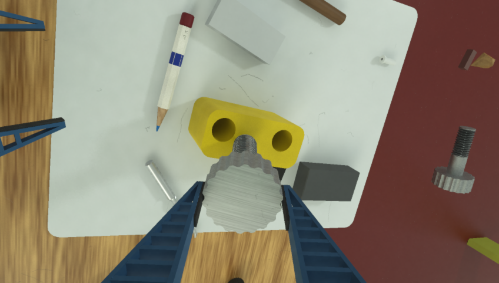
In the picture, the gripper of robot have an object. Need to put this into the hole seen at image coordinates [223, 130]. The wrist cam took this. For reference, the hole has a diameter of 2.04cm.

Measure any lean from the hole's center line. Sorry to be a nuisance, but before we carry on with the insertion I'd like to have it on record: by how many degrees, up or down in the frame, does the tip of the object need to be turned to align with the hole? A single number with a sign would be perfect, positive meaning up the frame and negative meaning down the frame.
-3.2°
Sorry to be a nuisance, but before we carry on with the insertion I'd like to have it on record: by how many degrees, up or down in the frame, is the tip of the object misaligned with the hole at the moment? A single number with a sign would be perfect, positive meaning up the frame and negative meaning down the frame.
+3.2°
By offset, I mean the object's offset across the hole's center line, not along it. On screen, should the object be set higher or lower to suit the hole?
higher
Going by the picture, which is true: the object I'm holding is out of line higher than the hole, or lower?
lower
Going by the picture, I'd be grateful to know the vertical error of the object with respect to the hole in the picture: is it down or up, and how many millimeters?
Down, 13.4 mm
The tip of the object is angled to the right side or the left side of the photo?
It is angled to the right side.
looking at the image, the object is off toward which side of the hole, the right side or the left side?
the right side
